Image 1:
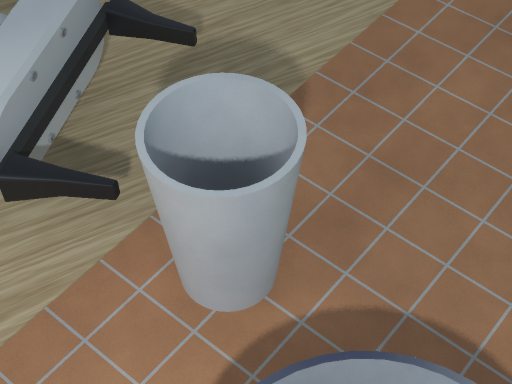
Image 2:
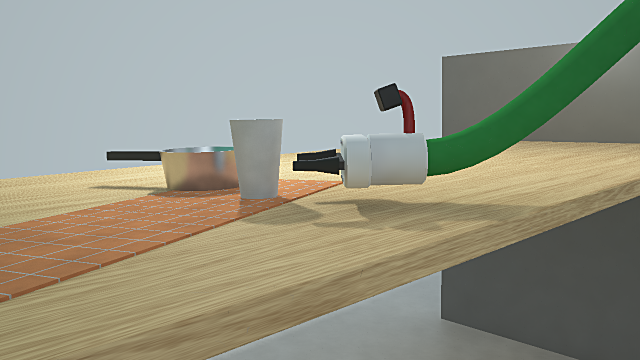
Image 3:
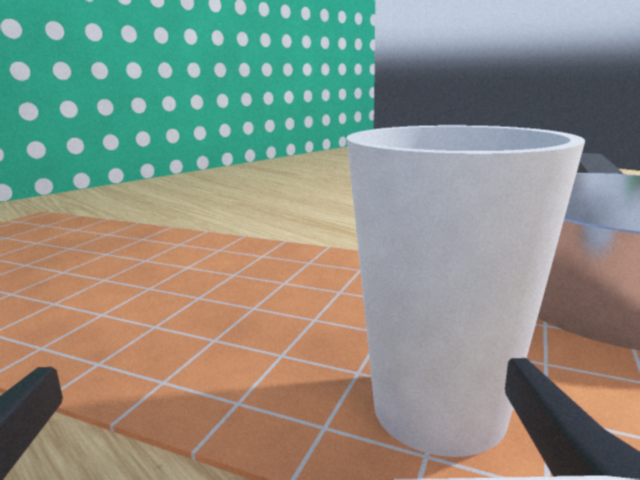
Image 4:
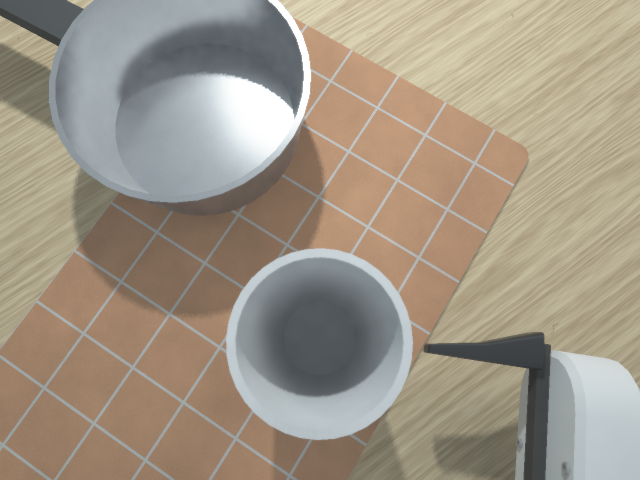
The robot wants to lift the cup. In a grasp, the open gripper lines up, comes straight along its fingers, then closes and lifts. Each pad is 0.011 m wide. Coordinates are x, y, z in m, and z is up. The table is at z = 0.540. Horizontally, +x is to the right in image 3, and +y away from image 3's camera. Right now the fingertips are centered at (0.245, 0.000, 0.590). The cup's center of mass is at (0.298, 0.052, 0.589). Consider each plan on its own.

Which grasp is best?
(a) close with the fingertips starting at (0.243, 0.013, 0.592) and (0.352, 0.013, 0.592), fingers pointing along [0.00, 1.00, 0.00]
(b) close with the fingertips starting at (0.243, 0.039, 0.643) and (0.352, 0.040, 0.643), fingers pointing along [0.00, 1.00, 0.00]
(b)

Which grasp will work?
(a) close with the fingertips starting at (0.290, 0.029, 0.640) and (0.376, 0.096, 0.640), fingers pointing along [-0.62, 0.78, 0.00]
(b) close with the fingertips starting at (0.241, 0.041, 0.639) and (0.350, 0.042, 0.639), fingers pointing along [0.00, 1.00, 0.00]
(b)
